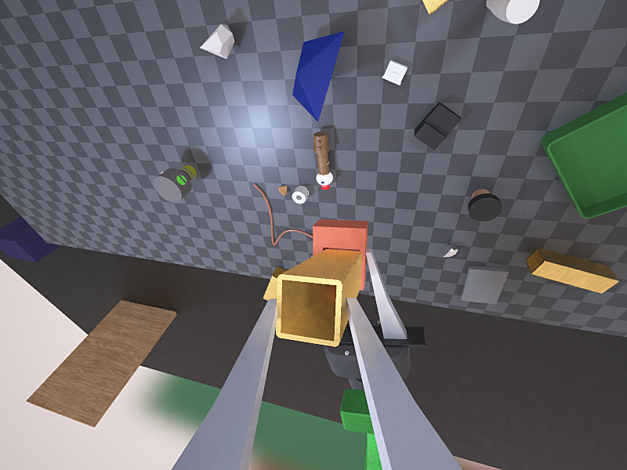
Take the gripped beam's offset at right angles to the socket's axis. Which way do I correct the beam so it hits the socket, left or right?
left

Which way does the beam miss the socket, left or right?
right

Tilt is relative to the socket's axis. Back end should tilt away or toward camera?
away

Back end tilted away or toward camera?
toward

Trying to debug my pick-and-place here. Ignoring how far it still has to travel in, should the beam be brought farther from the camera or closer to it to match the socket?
Farther

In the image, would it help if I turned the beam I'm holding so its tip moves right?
No

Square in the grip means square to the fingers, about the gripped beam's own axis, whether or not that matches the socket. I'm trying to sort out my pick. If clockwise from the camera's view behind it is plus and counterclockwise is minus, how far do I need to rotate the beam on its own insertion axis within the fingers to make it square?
-3°

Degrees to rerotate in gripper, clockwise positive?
-3°

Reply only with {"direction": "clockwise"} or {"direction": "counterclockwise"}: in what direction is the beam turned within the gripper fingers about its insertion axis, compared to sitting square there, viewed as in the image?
{"direction": "clockwise"}
